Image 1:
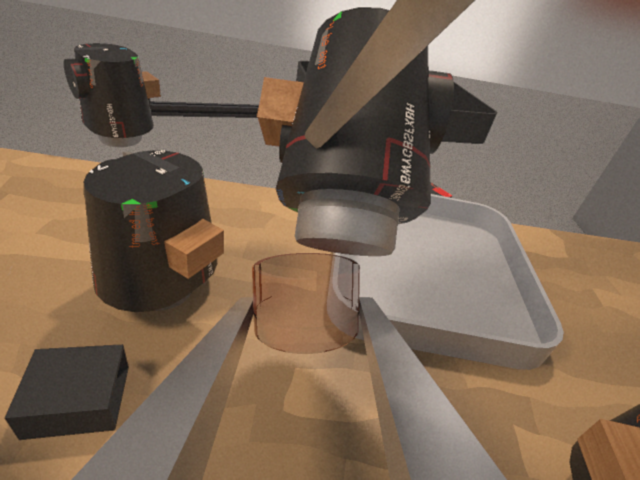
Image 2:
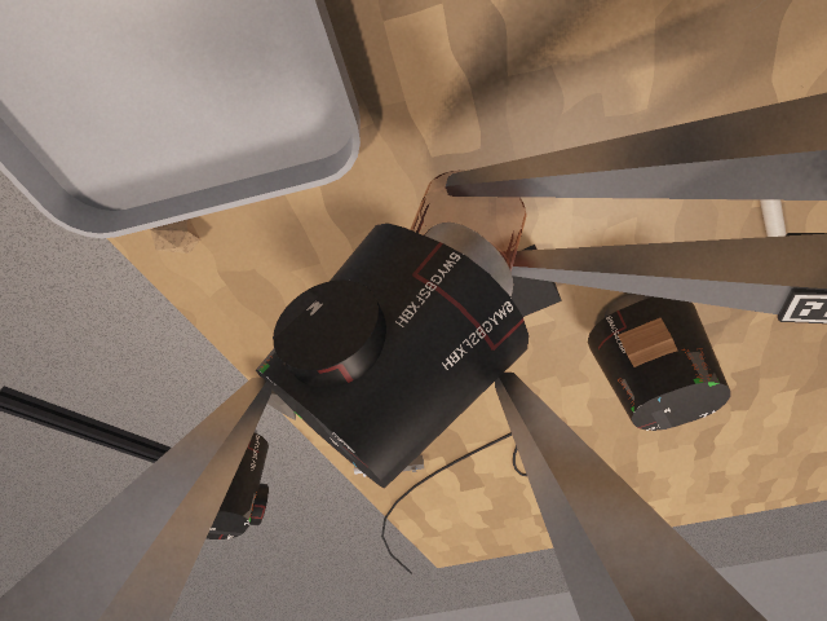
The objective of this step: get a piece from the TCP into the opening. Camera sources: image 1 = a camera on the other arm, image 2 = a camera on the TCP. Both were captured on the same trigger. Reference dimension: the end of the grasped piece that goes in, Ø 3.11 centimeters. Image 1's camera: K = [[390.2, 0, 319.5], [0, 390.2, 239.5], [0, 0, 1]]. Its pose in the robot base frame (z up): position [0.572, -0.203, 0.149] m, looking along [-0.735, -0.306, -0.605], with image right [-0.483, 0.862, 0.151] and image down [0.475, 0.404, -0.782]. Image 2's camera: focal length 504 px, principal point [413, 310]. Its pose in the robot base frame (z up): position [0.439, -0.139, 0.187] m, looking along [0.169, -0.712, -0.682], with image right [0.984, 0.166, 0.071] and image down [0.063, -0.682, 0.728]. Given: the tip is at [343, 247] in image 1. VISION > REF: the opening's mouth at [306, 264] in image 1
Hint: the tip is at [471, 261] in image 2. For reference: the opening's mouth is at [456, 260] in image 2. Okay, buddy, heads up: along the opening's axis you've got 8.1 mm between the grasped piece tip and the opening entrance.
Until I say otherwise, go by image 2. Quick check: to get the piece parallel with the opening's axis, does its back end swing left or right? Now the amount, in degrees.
right, 21 degrees
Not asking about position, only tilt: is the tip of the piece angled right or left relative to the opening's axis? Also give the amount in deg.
right, 21 degrees
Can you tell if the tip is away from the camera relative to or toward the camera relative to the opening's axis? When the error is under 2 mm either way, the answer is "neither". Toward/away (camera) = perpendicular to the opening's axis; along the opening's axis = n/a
toward
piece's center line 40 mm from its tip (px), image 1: [359, 126]
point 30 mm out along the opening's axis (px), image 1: [305, 174]
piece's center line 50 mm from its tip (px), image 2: [357, 385]
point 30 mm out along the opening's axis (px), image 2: [429, 340]
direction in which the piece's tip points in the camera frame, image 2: [0.64, -0.68, 0.35]
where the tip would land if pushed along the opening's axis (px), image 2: [478, 240]
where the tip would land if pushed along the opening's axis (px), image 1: [343, 273]
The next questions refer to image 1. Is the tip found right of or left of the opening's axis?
right
